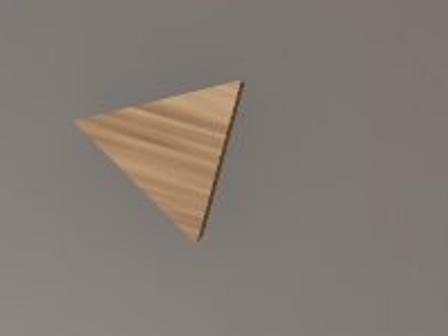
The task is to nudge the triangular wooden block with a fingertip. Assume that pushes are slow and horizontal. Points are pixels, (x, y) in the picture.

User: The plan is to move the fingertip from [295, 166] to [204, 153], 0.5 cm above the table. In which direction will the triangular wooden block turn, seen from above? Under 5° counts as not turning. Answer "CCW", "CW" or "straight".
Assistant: straight
